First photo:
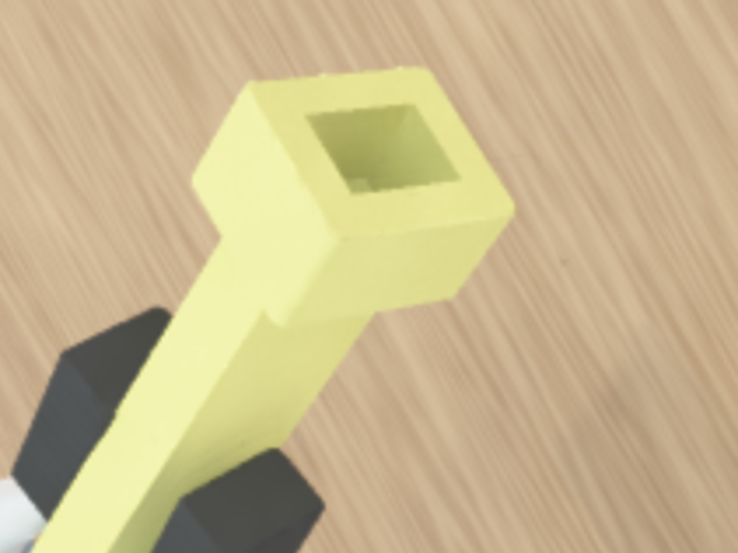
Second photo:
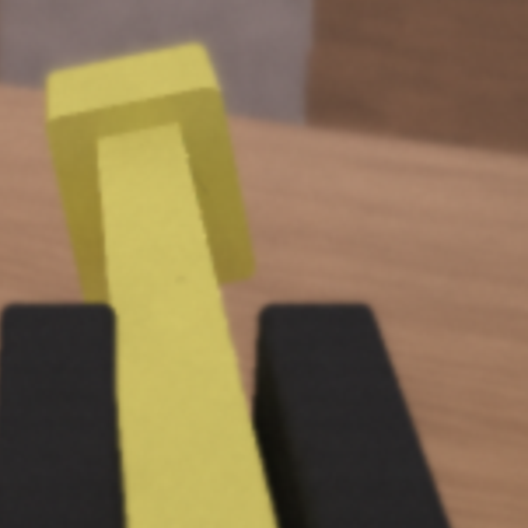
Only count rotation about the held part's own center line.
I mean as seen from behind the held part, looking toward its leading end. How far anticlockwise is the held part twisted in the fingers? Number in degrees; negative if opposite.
12.0
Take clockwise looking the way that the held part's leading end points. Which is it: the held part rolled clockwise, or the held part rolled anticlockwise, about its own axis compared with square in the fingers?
Anticlockwise
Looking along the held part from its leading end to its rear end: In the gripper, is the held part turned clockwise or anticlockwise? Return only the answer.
Clockwise
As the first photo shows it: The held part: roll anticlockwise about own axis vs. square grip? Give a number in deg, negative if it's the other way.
-12.0
